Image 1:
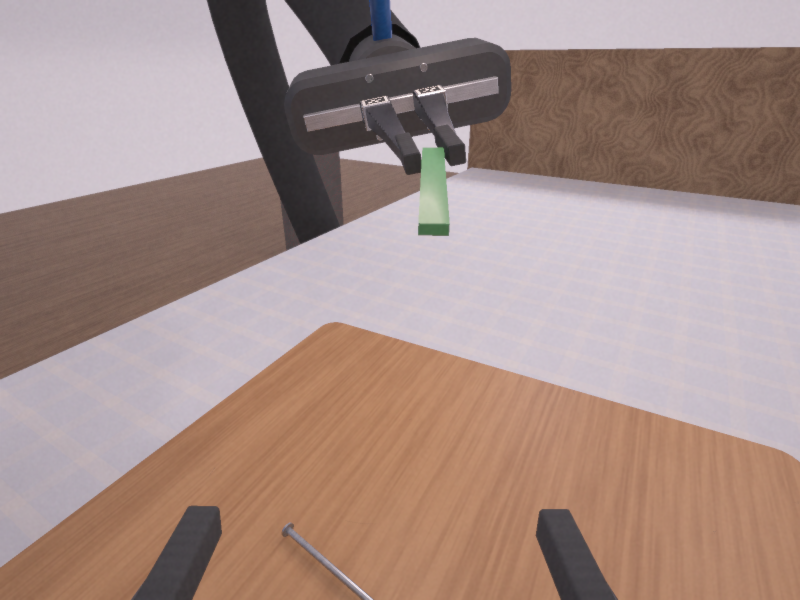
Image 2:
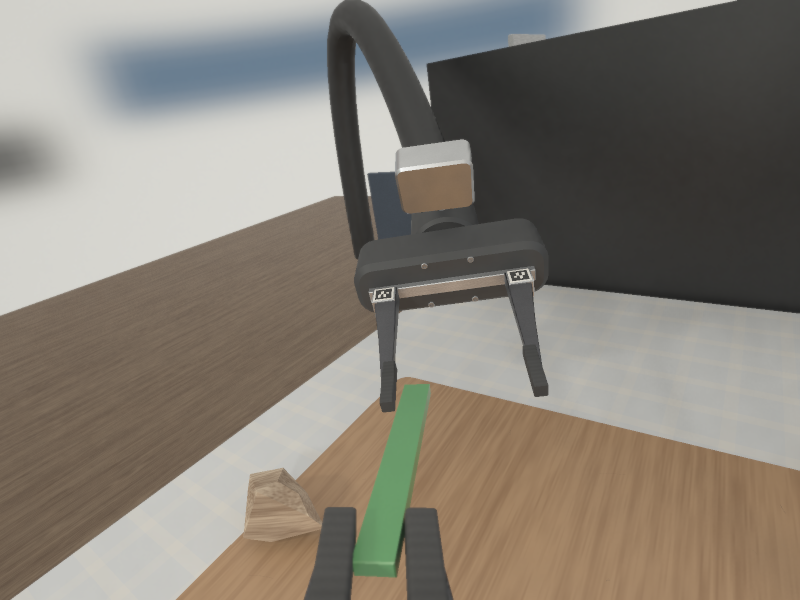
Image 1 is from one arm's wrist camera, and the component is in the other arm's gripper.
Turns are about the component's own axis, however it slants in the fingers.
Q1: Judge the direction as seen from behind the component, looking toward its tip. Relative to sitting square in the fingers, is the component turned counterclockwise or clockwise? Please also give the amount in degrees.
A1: Counterclockwise, 9.0°
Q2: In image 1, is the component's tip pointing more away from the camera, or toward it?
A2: Toward
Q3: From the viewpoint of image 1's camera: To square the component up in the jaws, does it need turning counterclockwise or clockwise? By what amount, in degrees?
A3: Counterclockwise, 9.0°
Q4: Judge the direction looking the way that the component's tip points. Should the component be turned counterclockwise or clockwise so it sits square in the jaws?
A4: Clockwise
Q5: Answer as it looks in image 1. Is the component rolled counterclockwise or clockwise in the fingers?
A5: Clockwise
